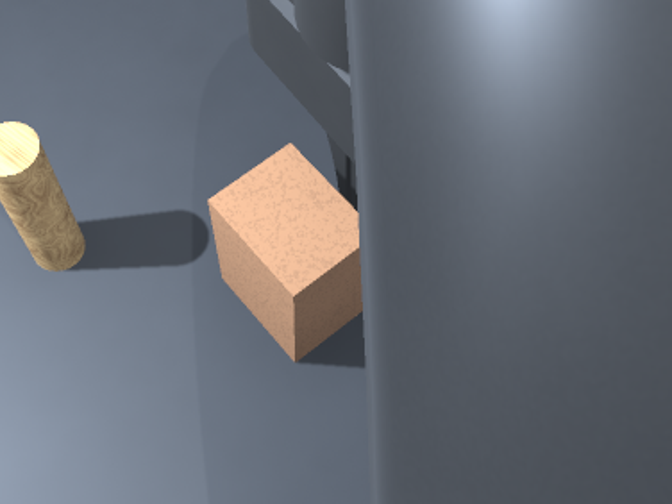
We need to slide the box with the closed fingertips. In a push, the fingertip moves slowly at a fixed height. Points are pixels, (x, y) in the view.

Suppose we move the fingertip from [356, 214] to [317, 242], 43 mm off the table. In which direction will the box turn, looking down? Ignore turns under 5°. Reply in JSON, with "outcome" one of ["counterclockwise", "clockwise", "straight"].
{"outcome": "straight"}
